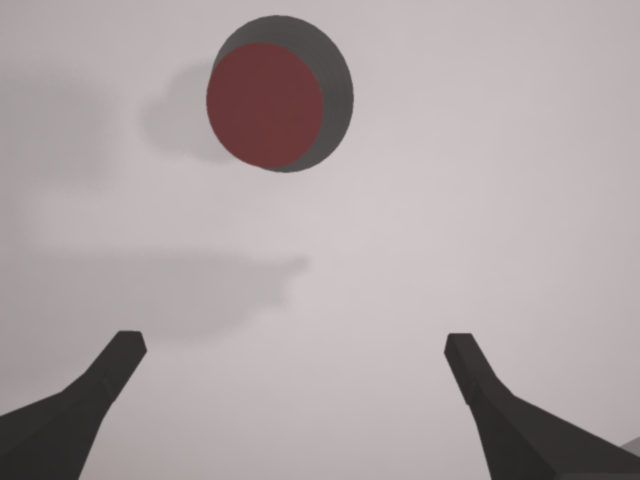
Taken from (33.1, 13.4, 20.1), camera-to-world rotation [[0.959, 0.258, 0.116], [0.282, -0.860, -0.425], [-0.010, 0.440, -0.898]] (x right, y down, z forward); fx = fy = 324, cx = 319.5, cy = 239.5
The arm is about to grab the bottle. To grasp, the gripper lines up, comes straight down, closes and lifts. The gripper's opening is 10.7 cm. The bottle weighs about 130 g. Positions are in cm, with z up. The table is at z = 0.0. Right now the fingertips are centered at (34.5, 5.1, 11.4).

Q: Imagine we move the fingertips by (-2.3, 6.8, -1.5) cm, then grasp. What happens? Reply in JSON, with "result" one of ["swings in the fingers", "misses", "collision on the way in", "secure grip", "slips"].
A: {"result": "secure grip"}

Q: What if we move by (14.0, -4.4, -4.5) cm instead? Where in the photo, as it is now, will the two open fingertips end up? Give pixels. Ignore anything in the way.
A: (421, 393) and (603, 394)

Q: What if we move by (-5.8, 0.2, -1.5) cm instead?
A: (6, 274) and (291, 275)
